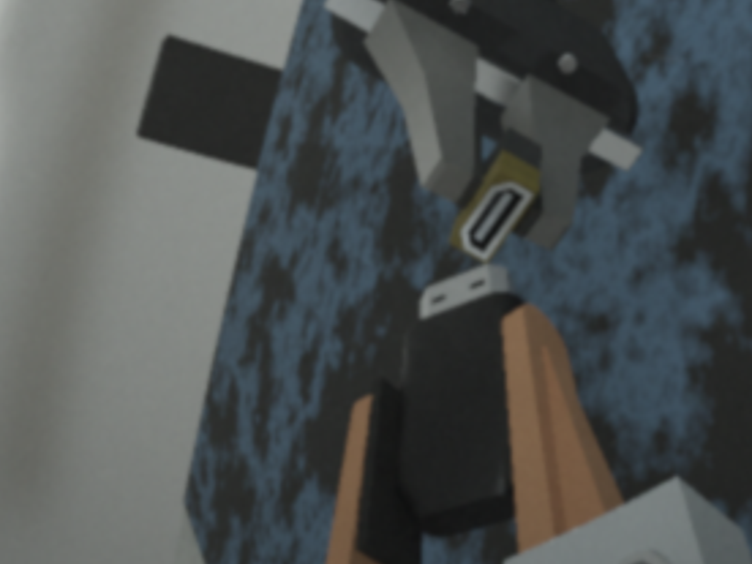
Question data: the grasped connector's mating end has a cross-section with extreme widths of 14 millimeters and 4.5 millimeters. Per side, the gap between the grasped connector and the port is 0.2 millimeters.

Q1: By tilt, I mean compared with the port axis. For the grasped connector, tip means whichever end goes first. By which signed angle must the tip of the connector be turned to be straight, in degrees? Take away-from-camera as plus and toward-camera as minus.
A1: +4°
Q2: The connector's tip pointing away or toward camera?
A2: toward
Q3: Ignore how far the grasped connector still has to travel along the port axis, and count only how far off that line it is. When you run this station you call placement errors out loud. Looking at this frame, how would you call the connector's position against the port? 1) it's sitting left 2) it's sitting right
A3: 1
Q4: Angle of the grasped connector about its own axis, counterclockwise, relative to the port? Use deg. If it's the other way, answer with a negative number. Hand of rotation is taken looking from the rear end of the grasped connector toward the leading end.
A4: -33
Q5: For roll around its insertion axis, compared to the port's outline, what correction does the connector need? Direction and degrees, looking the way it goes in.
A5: Counterclockwise 33°
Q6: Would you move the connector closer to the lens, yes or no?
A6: No
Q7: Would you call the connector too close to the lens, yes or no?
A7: Yes
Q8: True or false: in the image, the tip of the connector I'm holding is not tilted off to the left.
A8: False
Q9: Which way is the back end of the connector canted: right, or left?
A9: It's canted right.
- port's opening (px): (492, 218)
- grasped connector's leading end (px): (464, 285)
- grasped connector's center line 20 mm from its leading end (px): (466, 375)
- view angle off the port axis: 27°
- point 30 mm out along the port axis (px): (473, 306)
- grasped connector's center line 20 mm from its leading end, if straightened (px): (444, 363)
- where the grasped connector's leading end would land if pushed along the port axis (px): (484, 204)
